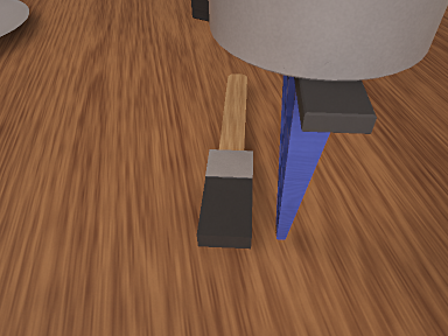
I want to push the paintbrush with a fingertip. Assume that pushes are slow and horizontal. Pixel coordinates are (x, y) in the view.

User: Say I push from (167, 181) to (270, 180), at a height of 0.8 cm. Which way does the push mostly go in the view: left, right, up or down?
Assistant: right

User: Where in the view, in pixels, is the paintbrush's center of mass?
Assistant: (231, 150)

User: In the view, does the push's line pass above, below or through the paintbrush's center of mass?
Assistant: Below it

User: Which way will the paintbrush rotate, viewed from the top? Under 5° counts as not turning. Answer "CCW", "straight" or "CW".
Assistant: CCW
